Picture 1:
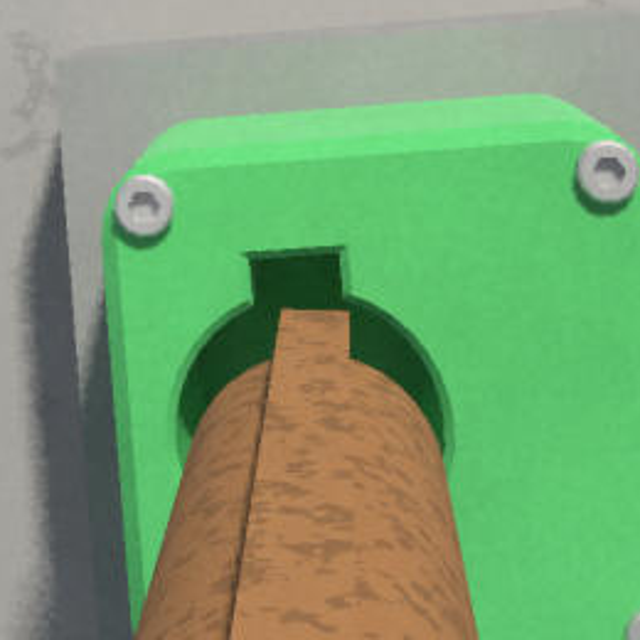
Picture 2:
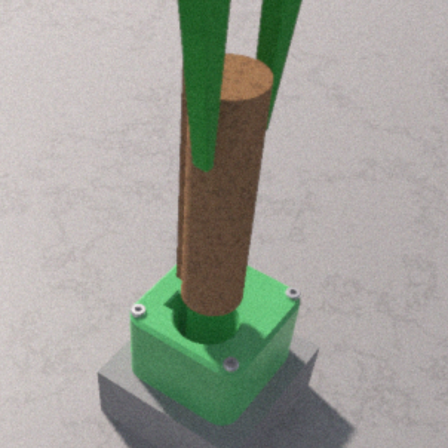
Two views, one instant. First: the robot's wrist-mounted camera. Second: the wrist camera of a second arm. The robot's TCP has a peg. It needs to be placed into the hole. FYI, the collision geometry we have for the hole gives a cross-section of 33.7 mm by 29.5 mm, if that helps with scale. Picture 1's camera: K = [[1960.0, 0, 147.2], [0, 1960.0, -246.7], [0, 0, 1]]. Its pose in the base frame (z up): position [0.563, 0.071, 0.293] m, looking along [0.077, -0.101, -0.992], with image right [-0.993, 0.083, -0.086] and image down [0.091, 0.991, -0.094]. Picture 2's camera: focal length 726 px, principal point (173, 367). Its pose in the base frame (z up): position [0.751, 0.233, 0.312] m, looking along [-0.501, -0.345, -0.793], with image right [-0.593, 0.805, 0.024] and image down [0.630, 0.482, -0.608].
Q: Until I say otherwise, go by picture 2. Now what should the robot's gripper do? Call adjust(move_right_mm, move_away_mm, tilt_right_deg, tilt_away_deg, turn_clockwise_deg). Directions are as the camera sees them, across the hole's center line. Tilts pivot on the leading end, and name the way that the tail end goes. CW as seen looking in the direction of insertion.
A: adjust(-1.3, 0.1, 0, 1, -5)
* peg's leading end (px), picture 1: (315, 486)
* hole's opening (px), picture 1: (309, 434)
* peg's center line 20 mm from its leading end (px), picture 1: (312, 547)
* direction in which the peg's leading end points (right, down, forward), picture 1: [0.10, 0.09, 0.99]
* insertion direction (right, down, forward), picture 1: [0.09, 0.09, 0.99]
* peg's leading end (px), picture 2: (212, 292)
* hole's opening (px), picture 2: (206, 317)
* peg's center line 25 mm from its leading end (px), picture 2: (216, 249)
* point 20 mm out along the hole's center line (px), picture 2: (209, 285)
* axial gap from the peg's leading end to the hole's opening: 16 mm
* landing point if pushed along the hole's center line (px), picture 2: (209, 317)
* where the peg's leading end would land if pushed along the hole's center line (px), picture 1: (315, 444)
